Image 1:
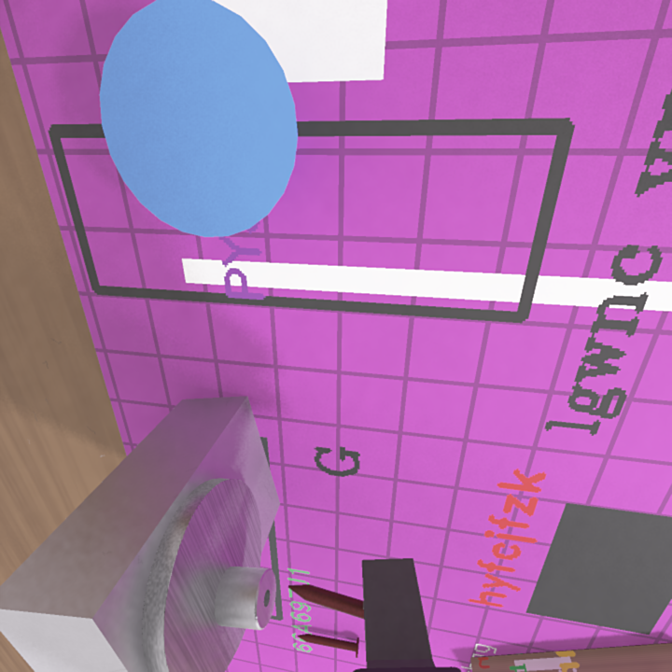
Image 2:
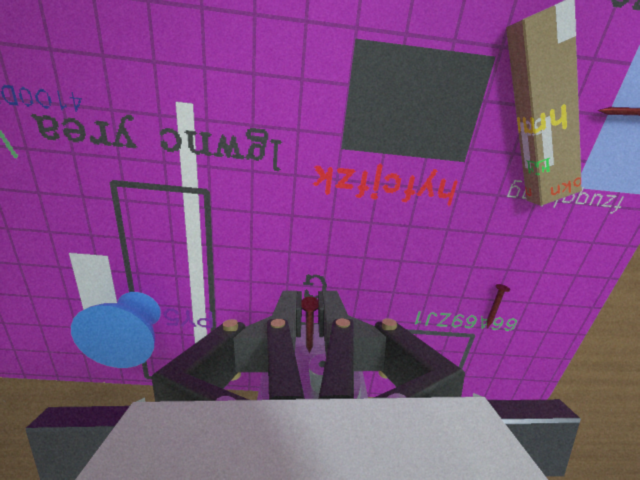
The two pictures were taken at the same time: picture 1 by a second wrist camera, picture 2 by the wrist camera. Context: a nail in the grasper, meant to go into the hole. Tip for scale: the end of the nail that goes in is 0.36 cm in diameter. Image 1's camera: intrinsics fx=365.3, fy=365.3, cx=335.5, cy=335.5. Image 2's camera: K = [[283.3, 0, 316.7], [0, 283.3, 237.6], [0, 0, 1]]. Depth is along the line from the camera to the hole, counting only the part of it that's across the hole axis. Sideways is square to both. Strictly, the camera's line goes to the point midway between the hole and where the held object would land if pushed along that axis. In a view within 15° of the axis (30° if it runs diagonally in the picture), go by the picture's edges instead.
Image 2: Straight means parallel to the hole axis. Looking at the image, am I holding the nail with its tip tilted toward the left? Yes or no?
Yes
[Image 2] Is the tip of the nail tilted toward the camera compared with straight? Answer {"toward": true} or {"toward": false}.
{"toward": false}
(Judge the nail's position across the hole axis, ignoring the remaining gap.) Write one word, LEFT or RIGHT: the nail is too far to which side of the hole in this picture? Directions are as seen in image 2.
LEFT
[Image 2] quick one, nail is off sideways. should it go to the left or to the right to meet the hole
to the right
